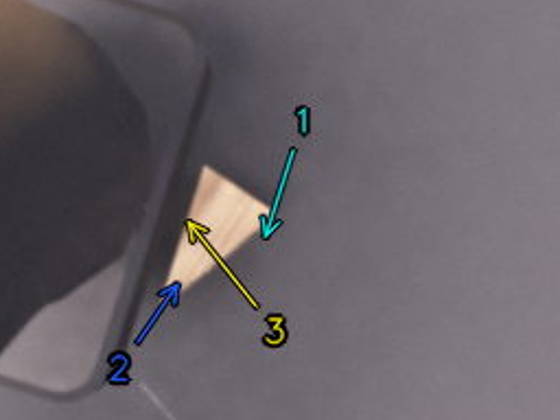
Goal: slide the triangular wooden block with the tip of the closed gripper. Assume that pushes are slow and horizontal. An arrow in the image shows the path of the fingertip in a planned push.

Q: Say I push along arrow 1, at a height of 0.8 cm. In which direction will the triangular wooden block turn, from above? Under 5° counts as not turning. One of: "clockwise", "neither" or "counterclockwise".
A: clockwise
